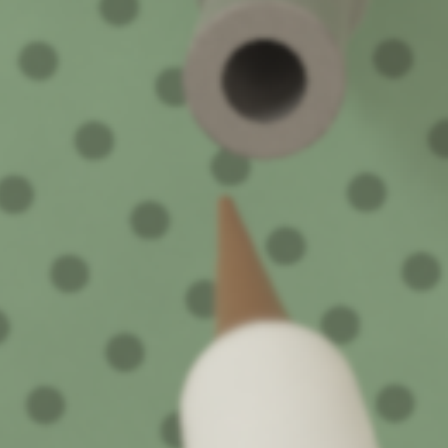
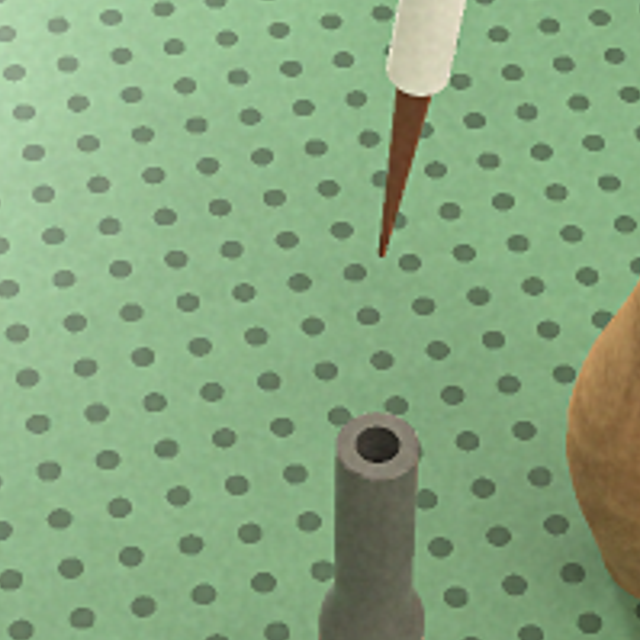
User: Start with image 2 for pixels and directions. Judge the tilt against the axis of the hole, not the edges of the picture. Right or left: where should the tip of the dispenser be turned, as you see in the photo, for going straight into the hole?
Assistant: right

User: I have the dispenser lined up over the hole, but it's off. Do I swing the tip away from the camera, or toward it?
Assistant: Toward the camera.

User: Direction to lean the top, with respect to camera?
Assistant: Away from the camera.

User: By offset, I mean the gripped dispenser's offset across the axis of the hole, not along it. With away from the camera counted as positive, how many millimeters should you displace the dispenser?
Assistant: -2 mm

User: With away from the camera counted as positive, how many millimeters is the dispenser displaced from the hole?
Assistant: 2 mm
